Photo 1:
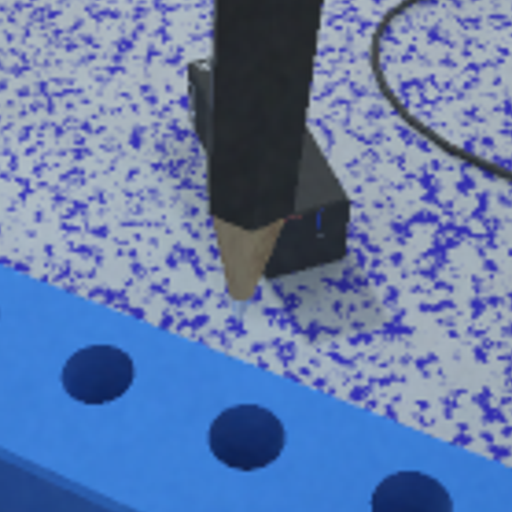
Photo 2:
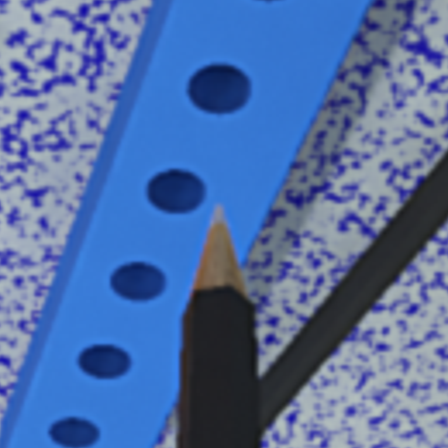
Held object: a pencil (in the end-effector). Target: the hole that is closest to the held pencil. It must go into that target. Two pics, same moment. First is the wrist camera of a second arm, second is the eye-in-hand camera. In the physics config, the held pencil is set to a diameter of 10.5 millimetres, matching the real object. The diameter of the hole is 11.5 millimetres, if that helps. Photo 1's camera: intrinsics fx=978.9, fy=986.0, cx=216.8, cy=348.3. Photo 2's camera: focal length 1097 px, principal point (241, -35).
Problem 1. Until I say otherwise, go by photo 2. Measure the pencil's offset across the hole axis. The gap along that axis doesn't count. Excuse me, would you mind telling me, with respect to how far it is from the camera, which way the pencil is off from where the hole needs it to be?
Too far from the camera
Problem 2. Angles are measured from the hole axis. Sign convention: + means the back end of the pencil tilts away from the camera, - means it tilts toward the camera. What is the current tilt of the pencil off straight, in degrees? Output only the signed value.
-4
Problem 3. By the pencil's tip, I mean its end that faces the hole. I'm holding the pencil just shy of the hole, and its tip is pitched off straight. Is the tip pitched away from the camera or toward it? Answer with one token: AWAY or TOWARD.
AWAY
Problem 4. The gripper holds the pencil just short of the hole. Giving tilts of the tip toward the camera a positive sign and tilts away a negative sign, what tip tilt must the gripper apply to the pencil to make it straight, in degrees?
+4°
